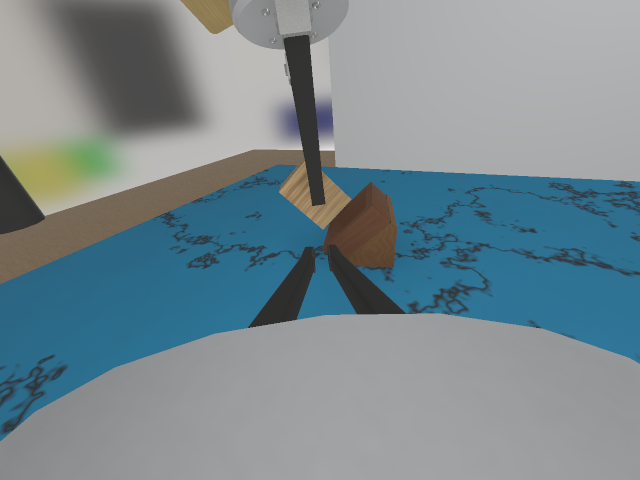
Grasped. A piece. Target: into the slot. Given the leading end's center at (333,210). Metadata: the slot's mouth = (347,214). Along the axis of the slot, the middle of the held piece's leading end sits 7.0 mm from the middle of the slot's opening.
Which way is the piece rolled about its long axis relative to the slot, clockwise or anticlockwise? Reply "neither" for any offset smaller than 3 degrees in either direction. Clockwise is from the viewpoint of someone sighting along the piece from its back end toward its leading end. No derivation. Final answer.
Anticlockwise

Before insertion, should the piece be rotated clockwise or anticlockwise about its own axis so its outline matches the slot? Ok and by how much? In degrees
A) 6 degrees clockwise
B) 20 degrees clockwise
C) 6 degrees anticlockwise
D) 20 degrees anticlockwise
B

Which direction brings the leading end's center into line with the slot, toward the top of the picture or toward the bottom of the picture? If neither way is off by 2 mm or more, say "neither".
Up

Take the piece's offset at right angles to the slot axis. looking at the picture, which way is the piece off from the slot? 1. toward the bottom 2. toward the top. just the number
1

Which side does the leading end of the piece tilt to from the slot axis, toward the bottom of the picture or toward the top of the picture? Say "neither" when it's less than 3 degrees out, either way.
neither

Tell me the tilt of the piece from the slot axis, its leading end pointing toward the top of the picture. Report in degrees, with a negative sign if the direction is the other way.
-1

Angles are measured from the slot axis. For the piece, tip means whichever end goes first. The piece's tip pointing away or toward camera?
away

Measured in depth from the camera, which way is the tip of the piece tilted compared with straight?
Away from the camera

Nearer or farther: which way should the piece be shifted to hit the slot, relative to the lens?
Nearer

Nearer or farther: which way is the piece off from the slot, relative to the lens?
Farther
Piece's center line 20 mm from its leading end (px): (316,194)
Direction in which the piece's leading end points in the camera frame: [0.73, 0.61, 0.32]
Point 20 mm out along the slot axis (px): (328,197)
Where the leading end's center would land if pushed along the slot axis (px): (340,215)
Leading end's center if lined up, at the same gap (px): (340,208)
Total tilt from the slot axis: 5 degrees
